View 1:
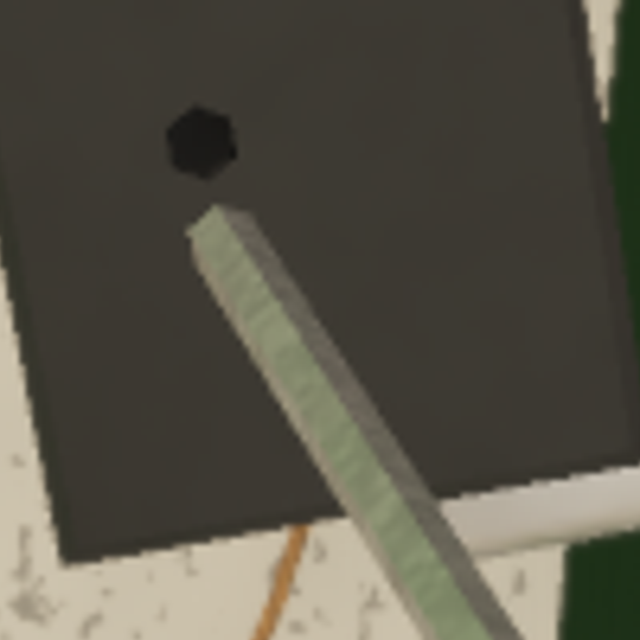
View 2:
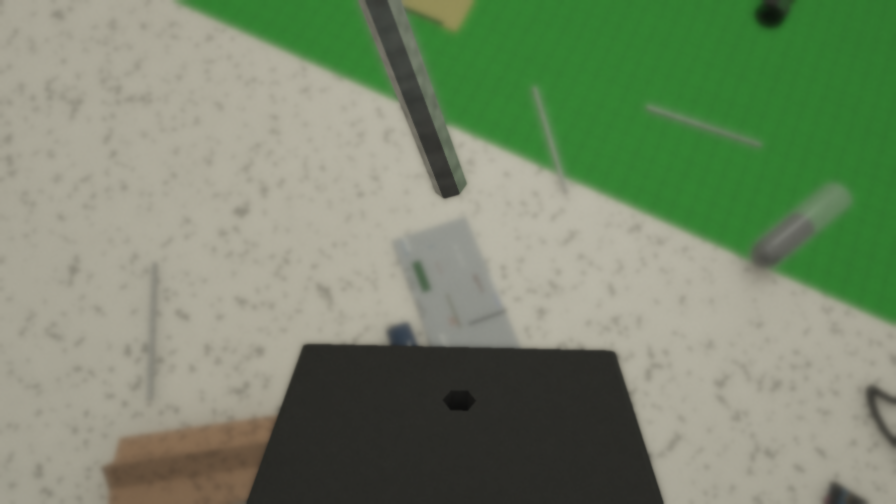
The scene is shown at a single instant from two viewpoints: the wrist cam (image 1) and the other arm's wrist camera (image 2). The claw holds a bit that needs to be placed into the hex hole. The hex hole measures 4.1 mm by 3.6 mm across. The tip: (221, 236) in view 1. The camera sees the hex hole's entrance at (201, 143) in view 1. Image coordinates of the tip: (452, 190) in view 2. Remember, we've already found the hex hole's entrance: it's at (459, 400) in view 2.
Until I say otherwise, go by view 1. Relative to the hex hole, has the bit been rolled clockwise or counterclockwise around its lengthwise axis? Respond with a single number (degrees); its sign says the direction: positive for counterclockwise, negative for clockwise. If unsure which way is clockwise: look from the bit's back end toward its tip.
1

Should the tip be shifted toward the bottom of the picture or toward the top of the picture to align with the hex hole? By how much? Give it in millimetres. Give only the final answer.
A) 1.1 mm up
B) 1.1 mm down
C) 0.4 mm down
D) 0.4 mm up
A

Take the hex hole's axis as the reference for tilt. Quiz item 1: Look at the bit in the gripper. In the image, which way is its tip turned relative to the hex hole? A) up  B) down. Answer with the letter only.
A

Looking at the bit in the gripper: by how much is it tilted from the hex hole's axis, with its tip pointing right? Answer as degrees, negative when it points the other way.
-13

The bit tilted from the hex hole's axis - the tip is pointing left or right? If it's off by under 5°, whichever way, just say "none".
Left
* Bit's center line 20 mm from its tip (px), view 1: (338, 424)
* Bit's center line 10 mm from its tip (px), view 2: (418, 103)
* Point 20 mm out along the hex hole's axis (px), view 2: (462, 256)
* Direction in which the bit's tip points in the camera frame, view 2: [0.31, 0.74, 0.60]
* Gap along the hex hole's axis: 27.6 mm
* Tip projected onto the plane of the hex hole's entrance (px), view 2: (449, 399)
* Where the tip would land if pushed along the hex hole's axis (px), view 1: (204, 164)

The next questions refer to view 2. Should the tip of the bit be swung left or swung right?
It should be swung left.

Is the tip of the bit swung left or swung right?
It's swung right.
